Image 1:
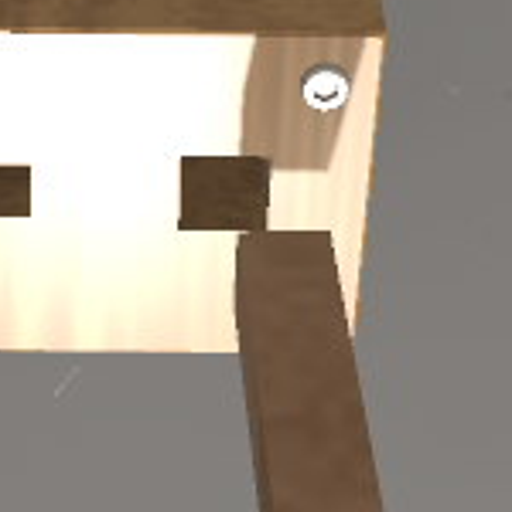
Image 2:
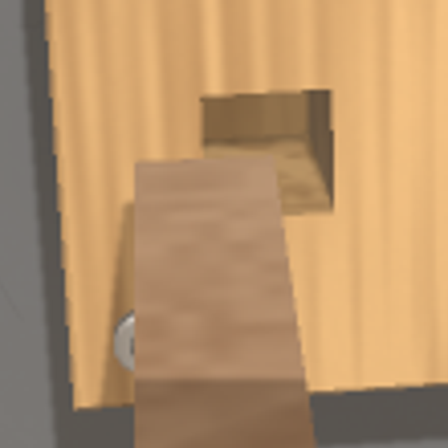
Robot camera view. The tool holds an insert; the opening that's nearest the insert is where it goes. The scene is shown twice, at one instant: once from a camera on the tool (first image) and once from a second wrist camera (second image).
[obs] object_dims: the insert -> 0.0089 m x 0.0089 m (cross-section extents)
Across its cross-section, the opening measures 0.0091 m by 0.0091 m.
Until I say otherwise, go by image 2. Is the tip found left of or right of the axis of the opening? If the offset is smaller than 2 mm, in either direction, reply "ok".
left

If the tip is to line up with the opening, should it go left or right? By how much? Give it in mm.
5 mm right

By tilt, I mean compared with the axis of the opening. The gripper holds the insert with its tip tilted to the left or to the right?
The tip is tilted to the right.

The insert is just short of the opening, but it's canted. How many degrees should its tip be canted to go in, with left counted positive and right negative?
+3°

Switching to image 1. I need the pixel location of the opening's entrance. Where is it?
[224, 193]

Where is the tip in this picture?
[281, 267]

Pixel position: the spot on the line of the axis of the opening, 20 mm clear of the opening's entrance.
[230, 316]

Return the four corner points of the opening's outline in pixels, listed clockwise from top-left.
[180, 155], [271, 156], [267, 231], [178, 229]

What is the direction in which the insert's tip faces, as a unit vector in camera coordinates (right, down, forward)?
[-0.05, -0.65, 0.76]

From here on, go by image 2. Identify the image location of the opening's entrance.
[268, 155]

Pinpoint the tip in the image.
[207, 222]

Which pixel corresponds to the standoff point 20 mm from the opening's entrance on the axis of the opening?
[298, 261]

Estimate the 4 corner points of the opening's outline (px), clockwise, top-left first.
[200, 96], [332, 88], [334, 212], [205, 221]

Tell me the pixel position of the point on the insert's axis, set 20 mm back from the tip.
[215, 347]

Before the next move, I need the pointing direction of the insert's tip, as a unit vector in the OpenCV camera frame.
[-0.03, -0.44, 0.90]

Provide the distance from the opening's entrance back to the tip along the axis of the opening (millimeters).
12

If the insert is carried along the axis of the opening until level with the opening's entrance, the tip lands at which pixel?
[194, 160]

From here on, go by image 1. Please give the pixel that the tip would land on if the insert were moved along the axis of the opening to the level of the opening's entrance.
[275, 194]
